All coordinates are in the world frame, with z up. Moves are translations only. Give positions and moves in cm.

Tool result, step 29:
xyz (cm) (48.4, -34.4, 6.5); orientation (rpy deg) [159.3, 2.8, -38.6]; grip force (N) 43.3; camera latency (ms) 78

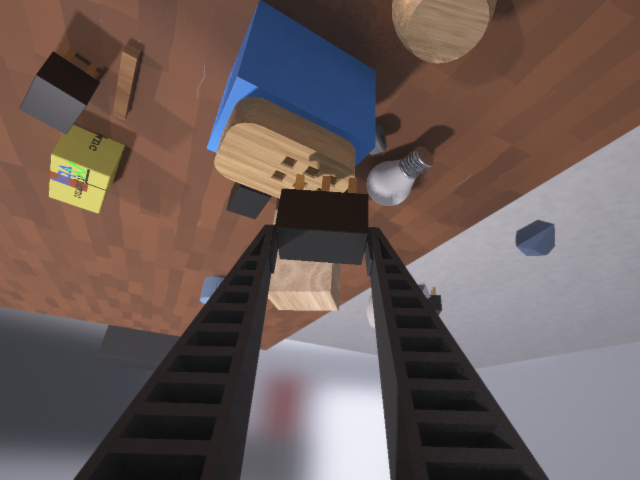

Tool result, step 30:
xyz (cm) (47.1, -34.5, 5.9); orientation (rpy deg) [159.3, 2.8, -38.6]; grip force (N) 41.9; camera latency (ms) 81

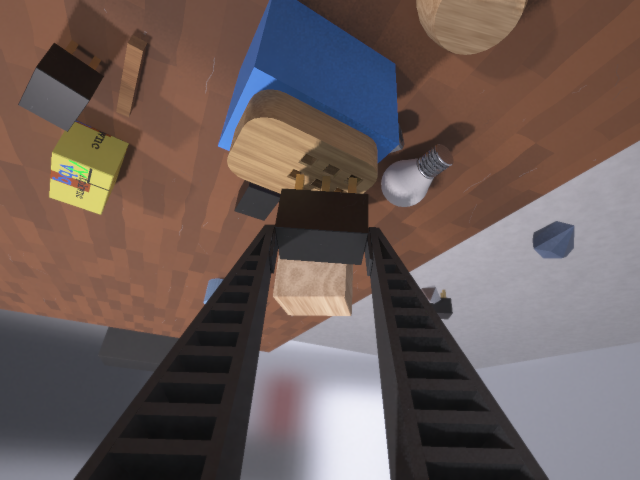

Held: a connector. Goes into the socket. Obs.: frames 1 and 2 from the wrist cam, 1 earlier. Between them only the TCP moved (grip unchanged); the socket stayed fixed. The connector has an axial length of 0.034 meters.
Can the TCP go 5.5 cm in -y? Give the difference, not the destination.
(0.0, -5.5, 0.0)

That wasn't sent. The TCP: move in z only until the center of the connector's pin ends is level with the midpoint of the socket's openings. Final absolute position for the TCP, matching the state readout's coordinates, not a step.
(47.1, -34.5, 5.7)
